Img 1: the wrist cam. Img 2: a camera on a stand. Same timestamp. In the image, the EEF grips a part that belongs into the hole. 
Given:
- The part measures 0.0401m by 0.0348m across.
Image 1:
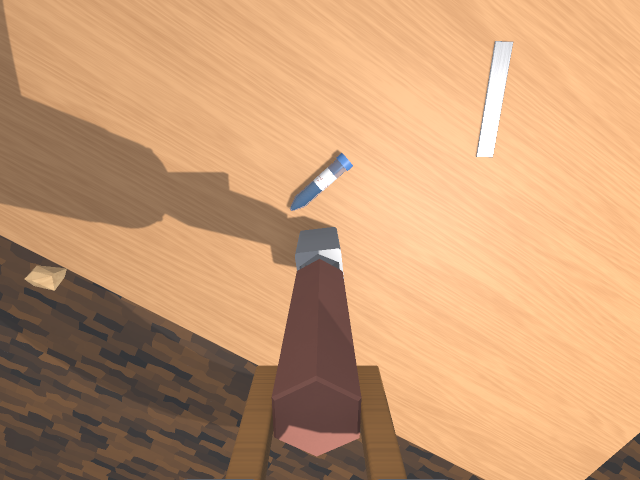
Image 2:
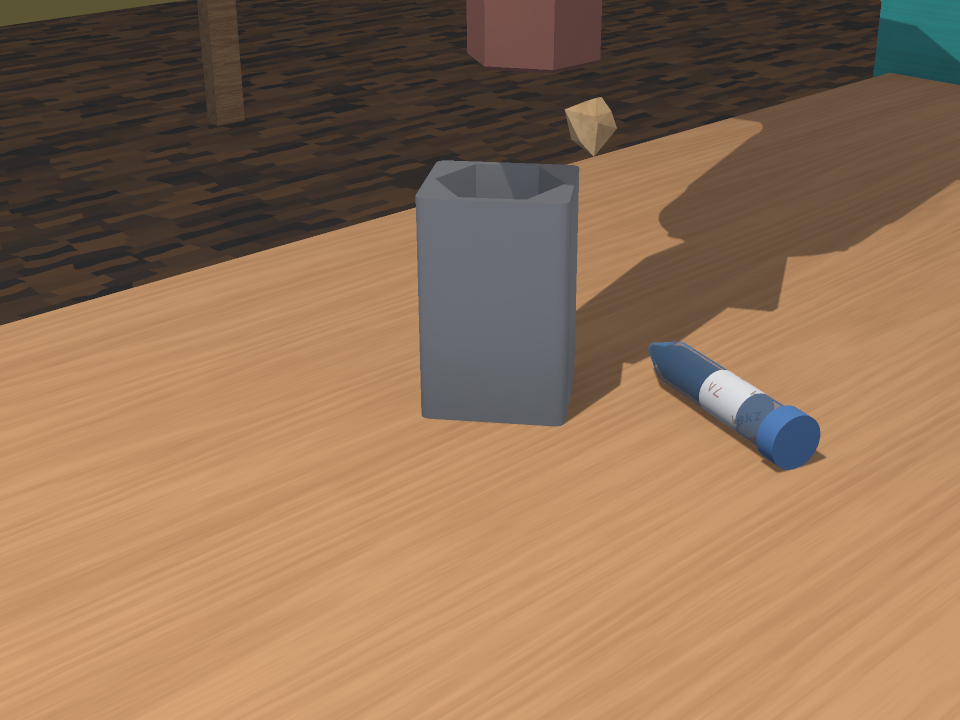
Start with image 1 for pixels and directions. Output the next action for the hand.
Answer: Roll the part 6.8° counterclockwise, as seen from its tail end. Move the part 0.7 mm right and 9.8 mm away from the camera. Then slide it straight in.
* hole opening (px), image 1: (320, 275)
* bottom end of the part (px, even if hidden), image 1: (319, 282)
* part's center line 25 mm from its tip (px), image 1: (319, 297)
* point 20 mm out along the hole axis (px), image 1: (320, 284)
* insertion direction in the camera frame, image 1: [0.00, -0.30, 0.96]
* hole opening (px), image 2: (499, 181)
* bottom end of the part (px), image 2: (532, 60)
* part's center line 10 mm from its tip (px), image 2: (533, 25)
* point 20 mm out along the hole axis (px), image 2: (499, 116)
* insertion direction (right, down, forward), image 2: [0.01, 0.91, 0.41]
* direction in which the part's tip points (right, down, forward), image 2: [0.00, 0.91, 0.41]
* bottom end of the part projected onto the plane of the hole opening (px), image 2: (531, 182)
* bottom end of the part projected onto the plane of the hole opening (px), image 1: (319, 264)
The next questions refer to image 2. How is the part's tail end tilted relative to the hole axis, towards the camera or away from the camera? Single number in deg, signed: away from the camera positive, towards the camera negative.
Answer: 0.5
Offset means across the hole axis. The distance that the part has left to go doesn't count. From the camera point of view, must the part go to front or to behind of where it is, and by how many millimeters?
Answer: To behind, 1.6 mm
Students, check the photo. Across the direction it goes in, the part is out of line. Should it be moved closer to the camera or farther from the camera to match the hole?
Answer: Farther
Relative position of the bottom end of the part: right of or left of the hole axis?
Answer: right
